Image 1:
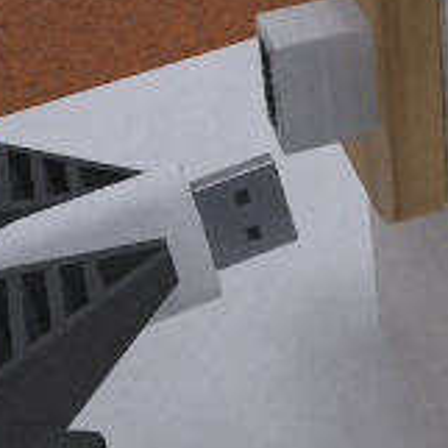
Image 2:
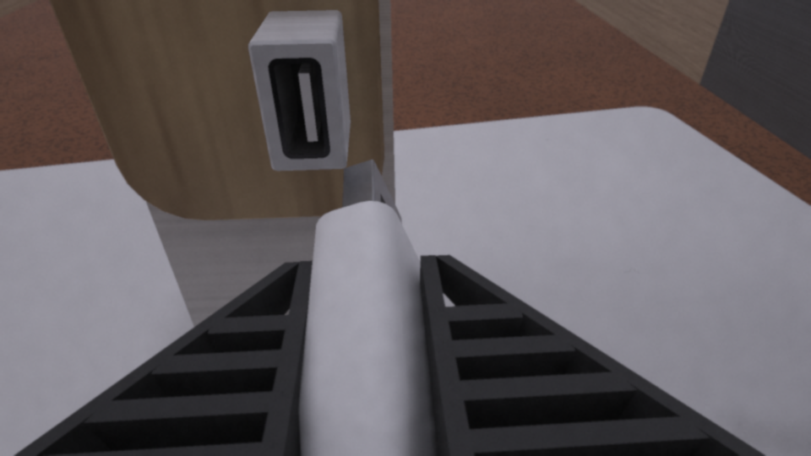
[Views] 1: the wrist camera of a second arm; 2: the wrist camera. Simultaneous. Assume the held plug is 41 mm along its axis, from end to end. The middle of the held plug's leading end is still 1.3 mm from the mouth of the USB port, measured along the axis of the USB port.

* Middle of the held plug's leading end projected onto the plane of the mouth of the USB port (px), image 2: [373, 188]

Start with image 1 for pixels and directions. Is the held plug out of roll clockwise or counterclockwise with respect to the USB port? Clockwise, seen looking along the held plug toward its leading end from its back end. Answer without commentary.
Counterclockwise
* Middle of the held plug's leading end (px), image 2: [373, 193]
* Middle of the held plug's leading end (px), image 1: [284, 195]
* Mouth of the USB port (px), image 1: [269, 84]

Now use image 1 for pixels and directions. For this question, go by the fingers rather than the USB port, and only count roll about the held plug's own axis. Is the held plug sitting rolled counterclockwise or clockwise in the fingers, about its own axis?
Counterclockwise
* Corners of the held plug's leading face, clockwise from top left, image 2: [342, 167], [373, 157], [401, 217], [374, 225]
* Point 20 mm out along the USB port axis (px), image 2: [277, 193]
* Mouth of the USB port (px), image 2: [301, 111]

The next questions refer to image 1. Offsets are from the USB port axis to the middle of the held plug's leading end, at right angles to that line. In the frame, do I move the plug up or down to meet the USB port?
up

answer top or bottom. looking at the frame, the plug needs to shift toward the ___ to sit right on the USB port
top

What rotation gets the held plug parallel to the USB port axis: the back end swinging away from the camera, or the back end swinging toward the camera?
Toward

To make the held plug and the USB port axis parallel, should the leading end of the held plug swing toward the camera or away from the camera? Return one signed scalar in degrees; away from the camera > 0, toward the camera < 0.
+4
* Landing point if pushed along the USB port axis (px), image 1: [293, 192]
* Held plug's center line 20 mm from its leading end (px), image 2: [376, 304]
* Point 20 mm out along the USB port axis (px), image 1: [130, 117]
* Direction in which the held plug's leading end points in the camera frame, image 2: [-0.06, -0.70, 0.72]

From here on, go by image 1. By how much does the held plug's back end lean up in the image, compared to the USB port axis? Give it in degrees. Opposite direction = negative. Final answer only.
-6

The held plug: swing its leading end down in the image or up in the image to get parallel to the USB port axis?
Down
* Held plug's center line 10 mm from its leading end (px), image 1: [216, 221]
